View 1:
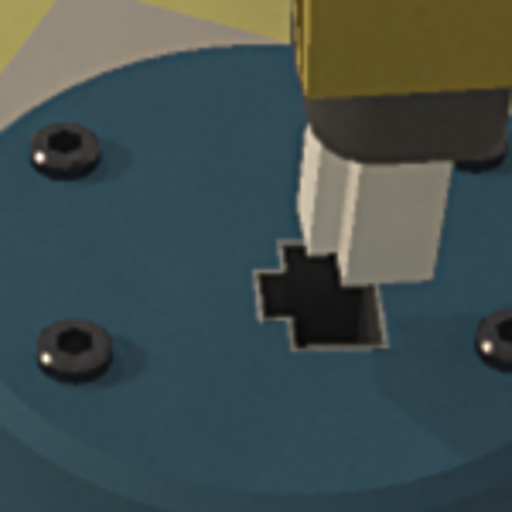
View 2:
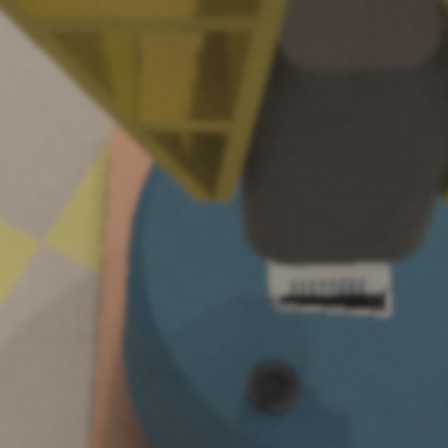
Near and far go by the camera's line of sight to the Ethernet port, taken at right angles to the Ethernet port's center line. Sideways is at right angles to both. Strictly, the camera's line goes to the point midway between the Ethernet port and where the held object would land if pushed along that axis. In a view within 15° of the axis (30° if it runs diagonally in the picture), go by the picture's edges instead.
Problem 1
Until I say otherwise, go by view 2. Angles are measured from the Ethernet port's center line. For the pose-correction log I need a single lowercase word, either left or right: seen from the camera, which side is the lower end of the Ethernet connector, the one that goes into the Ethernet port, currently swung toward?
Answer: right
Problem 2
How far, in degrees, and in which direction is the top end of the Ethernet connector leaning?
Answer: 5° to the left
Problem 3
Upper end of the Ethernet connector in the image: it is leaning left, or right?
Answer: left
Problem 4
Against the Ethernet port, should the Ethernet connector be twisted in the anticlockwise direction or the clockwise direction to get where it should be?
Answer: clockwise
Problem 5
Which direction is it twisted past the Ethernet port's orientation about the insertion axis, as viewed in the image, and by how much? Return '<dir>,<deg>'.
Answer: counterclockwise,4
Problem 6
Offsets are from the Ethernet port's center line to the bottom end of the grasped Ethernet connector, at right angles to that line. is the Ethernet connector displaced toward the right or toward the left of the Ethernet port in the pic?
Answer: toward the left
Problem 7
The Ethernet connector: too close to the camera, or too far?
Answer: Too close
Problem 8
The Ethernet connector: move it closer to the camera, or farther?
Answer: Farther
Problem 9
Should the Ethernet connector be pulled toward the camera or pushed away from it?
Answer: pushed
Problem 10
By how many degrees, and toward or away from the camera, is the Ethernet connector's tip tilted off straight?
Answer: 2 degrees, away from the camera.
